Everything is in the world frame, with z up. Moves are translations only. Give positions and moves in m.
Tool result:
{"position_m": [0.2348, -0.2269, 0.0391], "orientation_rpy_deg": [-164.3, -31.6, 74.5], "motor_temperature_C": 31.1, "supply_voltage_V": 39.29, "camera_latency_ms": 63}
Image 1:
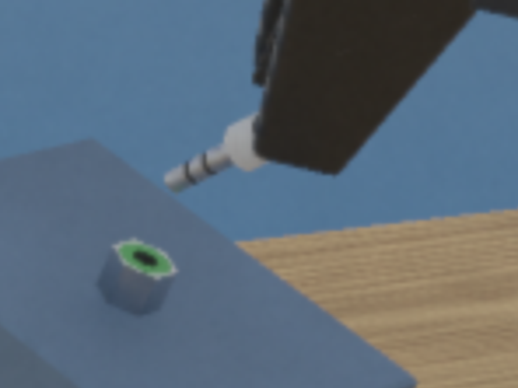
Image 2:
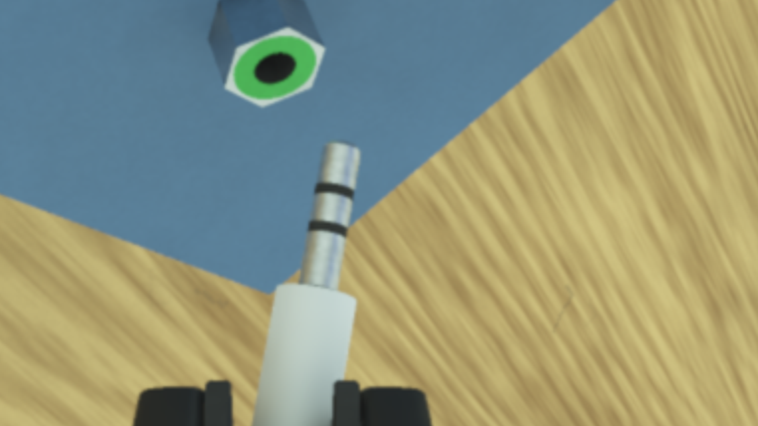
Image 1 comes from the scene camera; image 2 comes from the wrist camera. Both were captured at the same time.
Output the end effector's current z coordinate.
0.0391
